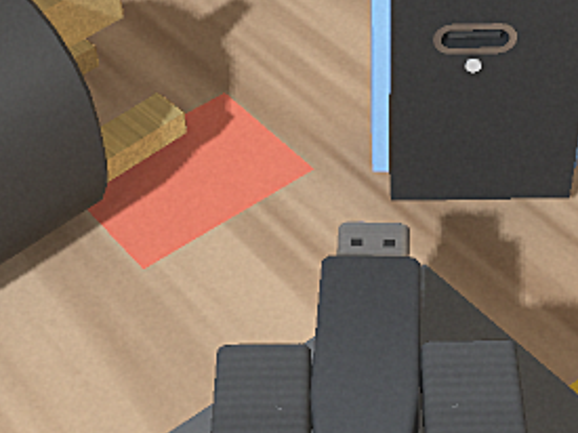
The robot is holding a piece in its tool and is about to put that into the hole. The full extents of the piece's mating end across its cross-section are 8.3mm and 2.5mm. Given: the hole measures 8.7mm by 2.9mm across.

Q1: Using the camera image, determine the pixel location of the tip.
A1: [374, 228]

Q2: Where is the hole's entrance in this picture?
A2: [475, 38]

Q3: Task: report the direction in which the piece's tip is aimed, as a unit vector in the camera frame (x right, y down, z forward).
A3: [0.08, -0.71, 0.70]

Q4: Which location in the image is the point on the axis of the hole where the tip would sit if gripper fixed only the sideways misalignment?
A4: [495, 190]

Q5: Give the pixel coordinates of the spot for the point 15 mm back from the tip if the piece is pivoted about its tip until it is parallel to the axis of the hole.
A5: [377, 330]

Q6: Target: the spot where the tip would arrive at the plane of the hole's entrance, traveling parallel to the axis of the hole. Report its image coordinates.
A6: [368, 76]

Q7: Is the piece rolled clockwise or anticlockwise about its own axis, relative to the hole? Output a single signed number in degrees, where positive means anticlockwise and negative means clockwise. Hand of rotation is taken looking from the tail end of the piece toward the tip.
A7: +1

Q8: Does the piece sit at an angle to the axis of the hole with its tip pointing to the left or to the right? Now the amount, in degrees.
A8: Right, 4°

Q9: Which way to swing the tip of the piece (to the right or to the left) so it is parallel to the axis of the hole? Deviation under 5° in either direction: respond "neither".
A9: neither

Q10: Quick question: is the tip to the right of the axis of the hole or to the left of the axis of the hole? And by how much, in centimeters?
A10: Left, 1.4 cm

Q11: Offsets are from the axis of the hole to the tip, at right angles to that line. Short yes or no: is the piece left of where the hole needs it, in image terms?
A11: Yes

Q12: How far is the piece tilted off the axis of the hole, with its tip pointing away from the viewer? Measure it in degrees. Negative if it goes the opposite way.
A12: -1

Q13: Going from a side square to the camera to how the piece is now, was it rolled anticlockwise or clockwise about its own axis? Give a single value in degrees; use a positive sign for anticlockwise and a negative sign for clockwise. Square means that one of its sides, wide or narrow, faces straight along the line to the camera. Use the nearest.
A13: +3

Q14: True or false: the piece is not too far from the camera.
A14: False

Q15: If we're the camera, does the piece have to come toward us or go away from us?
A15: toward us
